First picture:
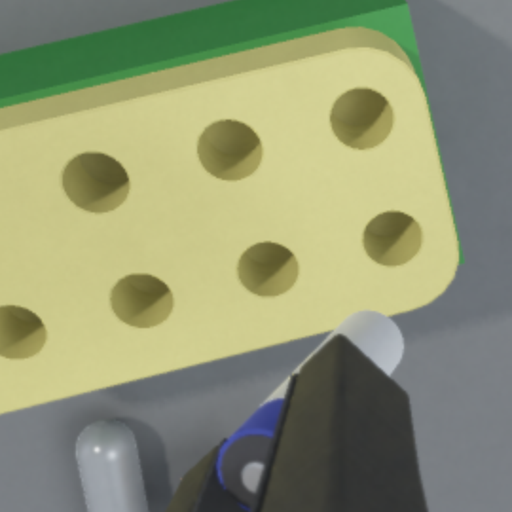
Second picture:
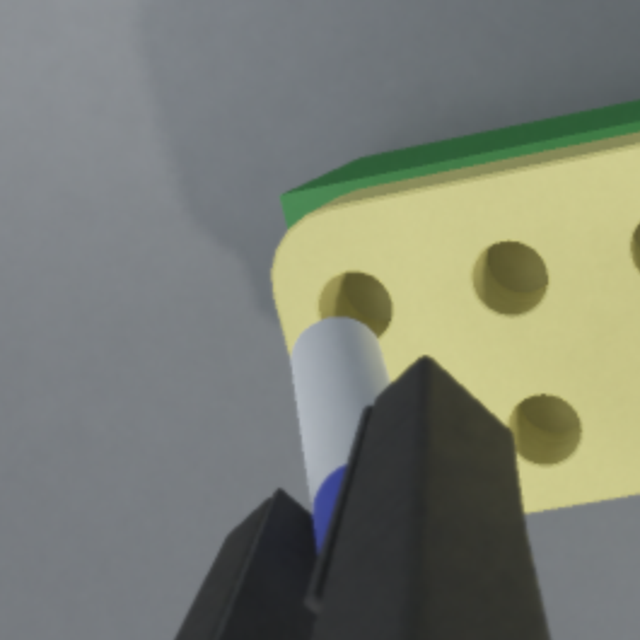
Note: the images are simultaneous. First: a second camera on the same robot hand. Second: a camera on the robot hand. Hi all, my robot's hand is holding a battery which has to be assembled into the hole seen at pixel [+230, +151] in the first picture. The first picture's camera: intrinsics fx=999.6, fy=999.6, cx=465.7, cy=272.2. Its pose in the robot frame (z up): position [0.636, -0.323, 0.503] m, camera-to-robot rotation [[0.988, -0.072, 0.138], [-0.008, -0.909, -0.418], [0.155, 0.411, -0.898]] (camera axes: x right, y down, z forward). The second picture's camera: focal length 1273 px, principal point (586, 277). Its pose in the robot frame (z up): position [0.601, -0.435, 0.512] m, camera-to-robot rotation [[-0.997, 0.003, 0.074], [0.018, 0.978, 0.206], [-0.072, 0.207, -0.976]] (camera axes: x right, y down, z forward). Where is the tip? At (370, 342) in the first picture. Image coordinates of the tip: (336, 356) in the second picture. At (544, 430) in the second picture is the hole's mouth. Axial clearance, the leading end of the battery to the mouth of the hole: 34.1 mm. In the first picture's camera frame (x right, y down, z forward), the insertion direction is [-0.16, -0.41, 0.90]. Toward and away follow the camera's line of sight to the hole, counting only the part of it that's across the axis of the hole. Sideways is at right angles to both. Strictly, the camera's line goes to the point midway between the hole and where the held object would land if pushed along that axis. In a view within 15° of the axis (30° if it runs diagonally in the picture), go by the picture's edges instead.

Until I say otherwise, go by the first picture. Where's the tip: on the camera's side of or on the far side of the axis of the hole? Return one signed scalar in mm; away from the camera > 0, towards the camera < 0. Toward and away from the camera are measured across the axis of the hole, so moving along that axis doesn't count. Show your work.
The first picture: tip at (370, 342), hole at (230, 151)
The second picture: tip at (336, 356), hole at (544, 430)
Let g be the gap along the axis, d the offset away from the first picture's camera, and s the offset to the right in the first picture
s ≈ 22.1 mm
In the first picture it looks 24.0 mm out along the axis: 0.31 g + 0.93 d - 0.19 s = 24.0
In the second picture it looks -0.8 mm out along the axis: 0.34 g - 0.91 d + 0.23 s = -0.8
Solving: g = 33.7 mm, d = 19.1 mm
=> 19.1

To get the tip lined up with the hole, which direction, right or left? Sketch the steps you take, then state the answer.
Tip at (370, 342), hole at (230, 151)
Gap along the axis ≈ 34.1 mm
Pushed straight in, it lands at (357, 253)
Its miss has a component of 126.8 px right
Scale that way ≈ 5.75 px/mm
Offset = 126.8 / 5.75 = 22.1 mm
=> left

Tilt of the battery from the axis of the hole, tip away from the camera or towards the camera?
away

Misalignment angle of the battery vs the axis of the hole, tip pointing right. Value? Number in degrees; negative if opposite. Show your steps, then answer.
Tip at (370, 342)
30 mm back along its center line: (303, 422)
If it were straight, that would be at (387, 456)
The difference has a component of 83.3 px left
At about 8.13 px/mm, that's 83.3 / 8.13 = 10.2 mm
Its rear end leans asin(10.2 / 30) = 20° that way, so its tip points right
=> 20
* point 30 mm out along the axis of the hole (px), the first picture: (218, 214)
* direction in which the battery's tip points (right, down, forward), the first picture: [0.18, -0.26, 0.95]
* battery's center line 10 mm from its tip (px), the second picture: (344, 393)
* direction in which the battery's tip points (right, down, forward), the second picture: [-0.27, -0.35, 0.90]
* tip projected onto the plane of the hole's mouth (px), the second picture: (398, 293)
